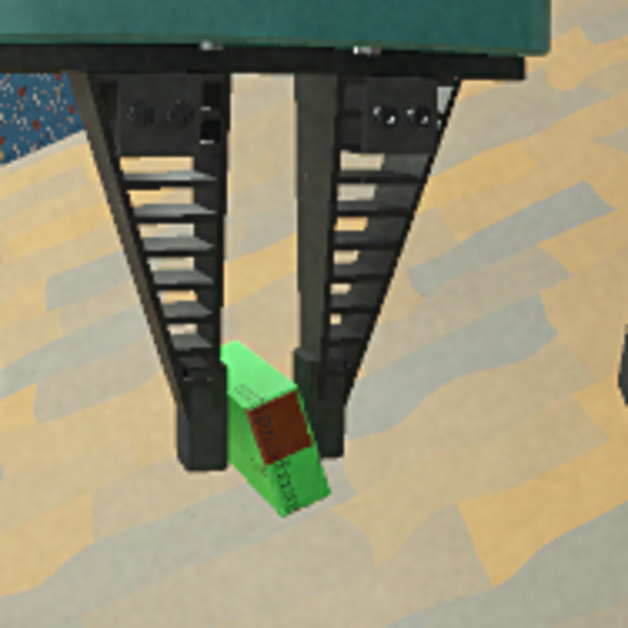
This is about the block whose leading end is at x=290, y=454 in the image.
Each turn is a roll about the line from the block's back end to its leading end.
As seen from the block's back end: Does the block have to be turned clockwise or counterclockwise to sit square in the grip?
Counterclockwise
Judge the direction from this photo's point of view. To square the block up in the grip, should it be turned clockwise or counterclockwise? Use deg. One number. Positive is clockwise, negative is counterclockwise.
19.0
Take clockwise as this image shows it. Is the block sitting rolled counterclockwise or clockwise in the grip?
Counterclockwise
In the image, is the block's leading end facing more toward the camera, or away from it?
Toward
